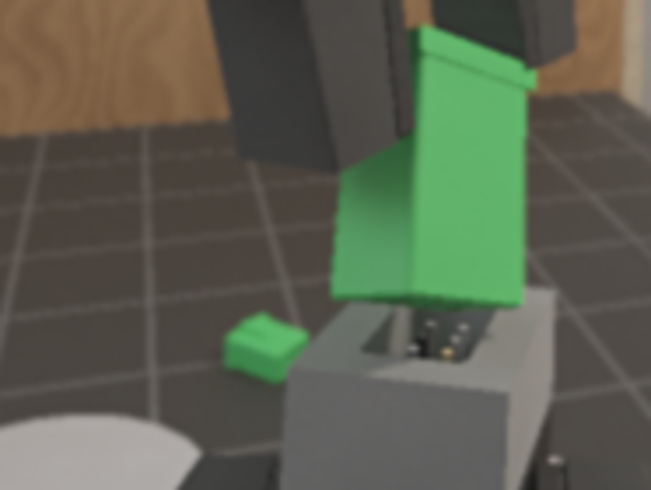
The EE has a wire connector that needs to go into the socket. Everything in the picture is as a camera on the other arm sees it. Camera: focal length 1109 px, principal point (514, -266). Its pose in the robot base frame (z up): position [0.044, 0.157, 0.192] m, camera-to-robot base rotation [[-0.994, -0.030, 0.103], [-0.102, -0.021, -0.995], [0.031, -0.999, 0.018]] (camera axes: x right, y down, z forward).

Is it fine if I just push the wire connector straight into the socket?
Not yet. Swing the wire connector's back end 21 degrees toward the viewer, pivoting on its leading end. Turn it 25 degrees anticlockwise, as seen from its back end. Shift the wire connector 5.9 mm away from the viewer. Then guide it straight in.
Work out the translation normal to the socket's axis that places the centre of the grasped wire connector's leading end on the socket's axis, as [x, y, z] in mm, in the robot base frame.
[0.4, -5.9, -0.9]
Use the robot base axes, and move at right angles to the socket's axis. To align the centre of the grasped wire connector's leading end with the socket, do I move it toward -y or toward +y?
-y
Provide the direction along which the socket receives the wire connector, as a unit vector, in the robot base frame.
[-0.01, 0.15, -0.99]
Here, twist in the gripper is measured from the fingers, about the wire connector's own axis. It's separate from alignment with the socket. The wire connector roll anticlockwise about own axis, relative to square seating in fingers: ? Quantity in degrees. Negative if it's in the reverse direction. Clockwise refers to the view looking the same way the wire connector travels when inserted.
3
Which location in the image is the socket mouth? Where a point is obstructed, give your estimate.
(435, 324)
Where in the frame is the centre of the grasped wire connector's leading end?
(430, 304)
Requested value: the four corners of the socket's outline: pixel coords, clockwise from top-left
(409, 290), (503, 300), (466, 364), (356, 352)
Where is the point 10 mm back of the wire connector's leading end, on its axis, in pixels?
(436, 171)
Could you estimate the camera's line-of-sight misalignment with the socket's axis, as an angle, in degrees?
71
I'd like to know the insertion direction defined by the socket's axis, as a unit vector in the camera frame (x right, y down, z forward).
[-0.04, 0.99, -0.17]
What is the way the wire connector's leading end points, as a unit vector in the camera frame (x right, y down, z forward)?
[-0.01, 0.86, -0.51]
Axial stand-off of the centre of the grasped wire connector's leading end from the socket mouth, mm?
3.5 mm
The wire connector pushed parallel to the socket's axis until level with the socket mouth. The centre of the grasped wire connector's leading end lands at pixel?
(428, 351)
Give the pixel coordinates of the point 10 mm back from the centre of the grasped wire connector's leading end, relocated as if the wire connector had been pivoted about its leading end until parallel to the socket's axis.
(436, 173)
